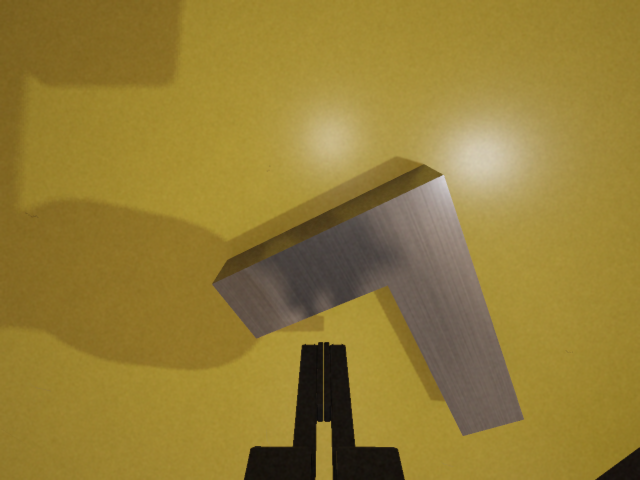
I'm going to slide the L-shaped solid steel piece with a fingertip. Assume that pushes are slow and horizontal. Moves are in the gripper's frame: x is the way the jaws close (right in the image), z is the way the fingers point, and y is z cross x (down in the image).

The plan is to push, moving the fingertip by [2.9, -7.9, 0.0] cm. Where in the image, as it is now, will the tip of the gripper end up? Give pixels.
[416, 163]

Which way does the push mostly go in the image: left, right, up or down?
up

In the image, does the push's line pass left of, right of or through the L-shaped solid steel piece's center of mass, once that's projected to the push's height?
Left of it

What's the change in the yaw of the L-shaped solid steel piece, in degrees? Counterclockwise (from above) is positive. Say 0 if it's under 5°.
-37
